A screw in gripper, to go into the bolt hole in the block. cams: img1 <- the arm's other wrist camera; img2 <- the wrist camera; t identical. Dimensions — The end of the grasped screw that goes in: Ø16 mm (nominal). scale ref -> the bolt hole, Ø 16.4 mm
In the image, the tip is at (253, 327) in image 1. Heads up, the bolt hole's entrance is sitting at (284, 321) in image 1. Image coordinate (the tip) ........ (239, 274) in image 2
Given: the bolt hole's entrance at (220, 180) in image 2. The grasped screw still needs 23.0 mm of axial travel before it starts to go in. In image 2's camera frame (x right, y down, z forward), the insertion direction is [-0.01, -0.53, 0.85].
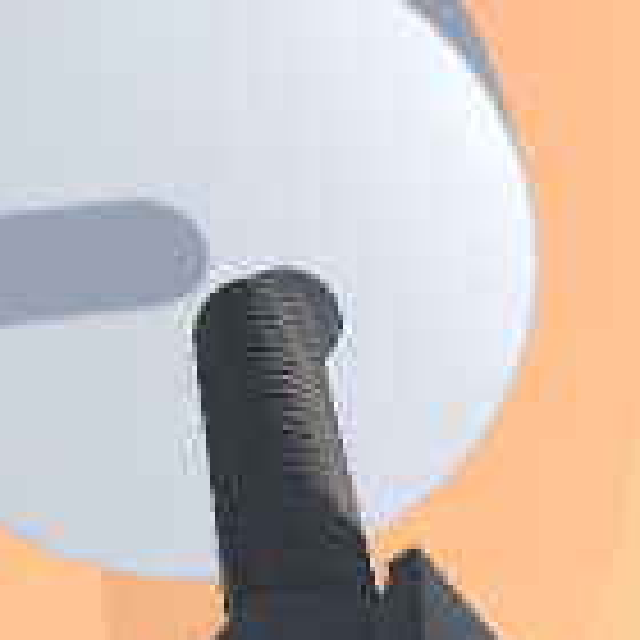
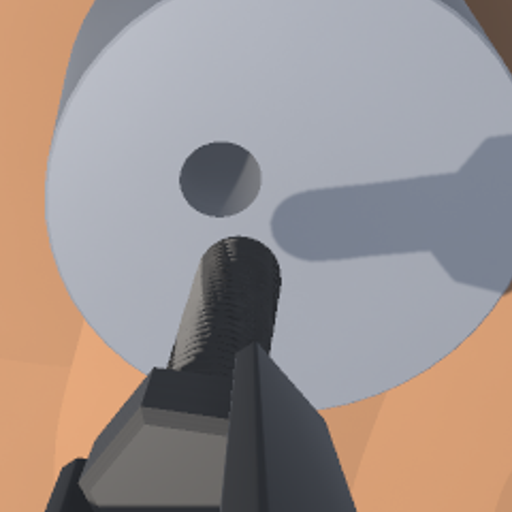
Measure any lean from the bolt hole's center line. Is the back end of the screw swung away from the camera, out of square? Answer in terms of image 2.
No
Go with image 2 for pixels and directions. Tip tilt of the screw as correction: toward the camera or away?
As correction, the tip should be tilted 8° toward the camera.
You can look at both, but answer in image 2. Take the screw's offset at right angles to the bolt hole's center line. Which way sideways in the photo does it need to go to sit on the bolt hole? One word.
left
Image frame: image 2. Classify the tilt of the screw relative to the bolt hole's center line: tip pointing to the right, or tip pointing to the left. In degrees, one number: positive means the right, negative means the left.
7
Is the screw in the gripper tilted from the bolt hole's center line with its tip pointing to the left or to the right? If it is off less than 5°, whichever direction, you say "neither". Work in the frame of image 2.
Right
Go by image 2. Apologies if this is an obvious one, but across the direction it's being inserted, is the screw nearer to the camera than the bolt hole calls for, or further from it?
further
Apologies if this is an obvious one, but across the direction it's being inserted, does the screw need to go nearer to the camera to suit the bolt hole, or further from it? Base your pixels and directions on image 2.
nearer
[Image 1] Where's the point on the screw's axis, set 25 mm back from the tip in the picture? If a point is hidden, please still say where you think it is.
(272, 435)
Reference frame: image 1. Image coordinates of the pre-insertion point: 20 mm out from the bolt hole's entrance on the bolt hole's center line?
(279, 380)
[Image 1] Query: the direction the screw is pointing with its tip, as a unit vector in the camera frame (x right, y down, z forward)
[-0.12, -0.61, 0.78]
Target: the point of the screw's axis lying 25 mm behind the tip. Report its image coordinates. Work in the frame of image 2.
(227, 326)
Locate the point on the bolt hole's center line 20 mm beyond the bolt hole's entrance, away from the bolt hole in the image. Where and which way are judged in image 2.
(223, 224)
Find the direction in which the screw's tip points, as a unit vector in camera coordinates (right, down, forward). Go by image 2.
[0.12, -0.42, 0.90]
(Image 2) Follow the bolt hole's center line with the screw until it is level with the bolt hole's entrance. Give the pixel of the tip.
(235, 220)
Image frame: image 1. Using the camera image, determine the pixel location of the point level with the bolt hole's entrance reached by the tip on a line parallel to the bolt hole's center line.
(261, 263)
